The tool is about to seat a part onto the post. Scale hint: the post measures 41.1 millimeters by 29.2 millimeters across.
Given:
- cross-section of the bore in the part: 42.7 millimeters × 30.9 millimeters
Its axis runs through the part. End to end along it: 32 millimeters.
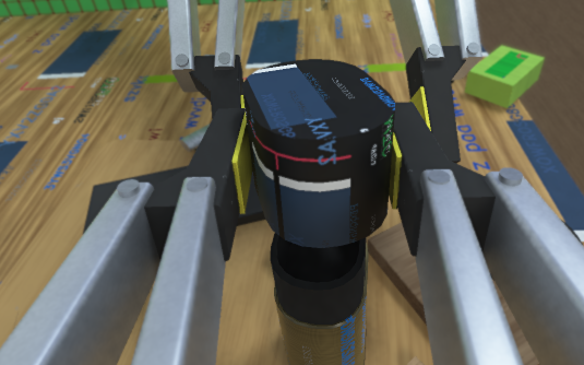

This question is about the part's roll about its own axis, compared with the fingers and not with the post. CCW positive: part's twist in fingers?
+17.1°
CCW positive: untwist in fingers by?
-17.1°
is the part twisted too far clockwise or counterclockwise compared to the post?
counterclockwise
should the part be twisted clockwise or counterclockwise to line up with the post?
clockwise
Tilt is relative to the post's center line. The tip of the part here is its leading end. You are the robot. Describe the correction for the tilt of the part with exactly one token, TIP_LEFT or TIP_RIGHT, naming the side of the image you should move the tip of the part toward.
TIP_RIGHT
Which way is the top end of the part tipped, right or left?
It's tipped right.
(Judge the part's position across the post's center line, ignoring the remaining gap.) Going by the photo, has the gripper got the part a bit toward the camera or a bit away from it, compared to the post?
A bit away from the camera, 1.2 mm.
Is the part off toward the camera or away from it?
away
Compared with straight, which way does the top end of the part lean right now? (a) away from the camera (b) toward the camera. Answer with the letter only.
a
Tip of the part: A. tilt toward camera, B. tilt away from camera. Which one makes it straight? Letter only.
B
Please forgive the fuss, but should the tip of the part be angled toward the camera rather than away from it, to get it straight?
No
